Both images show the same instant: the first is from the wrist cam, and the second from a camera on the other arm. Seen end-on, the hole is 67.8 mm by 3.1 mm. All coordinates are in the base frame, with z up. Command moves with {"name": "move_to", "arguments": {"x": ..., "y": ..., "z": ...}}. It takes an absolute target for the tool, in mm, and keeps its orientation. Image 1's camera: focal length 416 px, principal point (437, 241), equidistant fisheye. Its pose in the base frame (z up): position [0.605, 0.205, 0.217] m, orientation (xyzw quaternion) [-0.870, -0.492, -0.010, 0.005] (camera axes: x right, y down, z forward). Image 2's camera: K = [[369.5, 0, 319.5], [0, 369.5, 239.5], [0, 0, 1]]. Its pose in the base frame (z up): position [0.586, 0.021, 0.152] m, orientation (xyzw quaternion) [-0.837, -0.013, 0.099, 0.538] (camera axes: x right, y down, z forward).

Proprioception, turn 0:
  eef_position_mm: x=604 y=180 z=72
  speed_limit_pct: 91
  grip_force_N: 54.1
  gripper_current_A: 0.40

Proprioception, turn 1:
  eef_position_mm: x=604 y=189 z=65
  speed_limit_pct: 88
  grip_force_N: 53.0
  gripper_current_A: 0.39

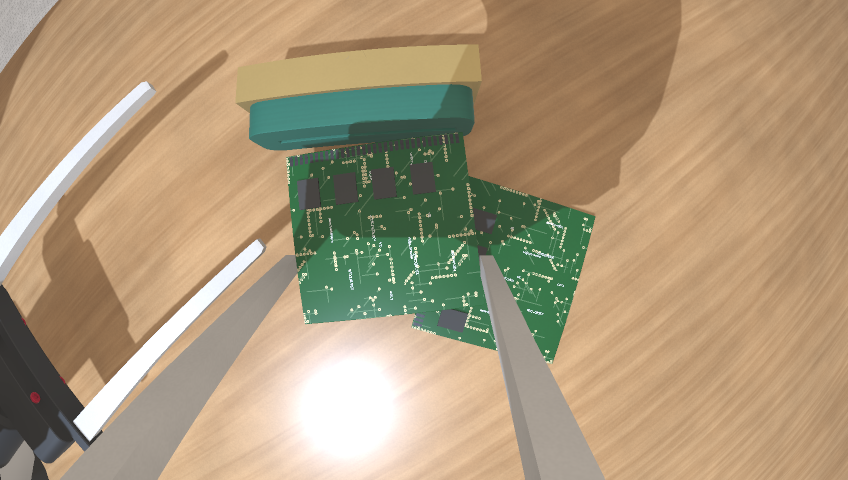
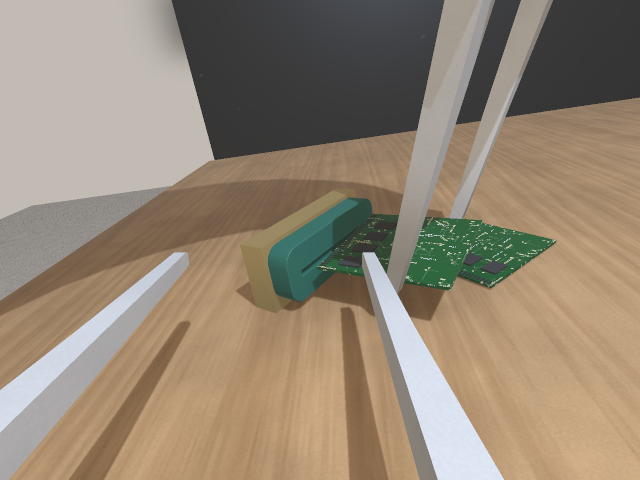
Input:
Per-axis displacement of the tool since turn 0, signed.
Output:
x=0 y=9 z=-7

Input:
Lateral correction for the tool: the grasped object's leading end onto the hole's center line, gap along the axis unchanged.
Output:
{"name": "move_to", "arguments": {"x": 603, "y": 187, "z": 62}}

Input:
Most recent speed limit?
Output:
88%
